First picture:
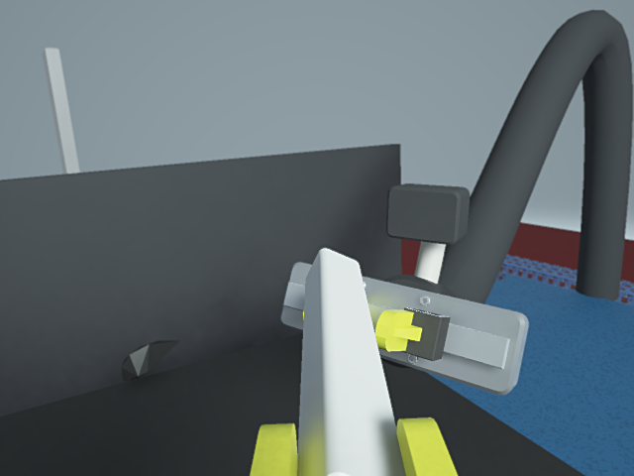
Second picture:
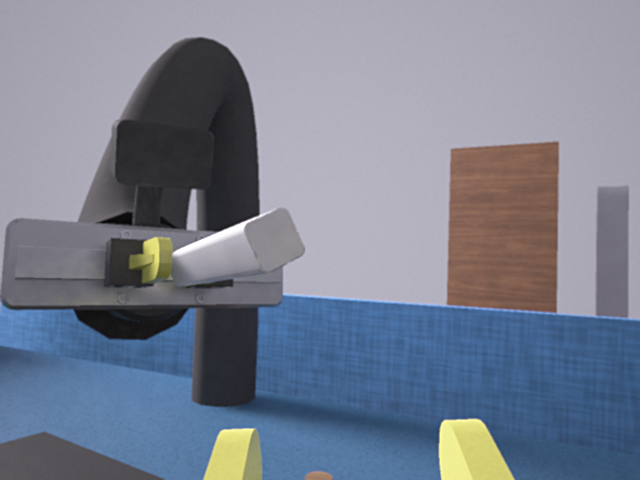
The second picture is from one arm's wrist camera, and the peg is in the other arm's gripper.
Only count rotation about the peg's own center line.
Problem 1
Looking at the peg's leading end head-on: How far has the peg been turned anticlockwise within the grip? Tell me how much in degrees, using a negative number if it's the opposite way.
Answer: 27

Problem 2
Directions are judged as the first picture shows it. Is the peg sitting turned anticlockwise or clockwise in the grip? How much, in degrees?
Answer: Clockwise, 27°

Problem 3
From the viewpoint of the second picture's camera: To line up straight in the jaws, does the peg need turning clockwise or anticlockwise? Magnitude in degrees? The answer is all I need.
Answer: Clockwise, 27°
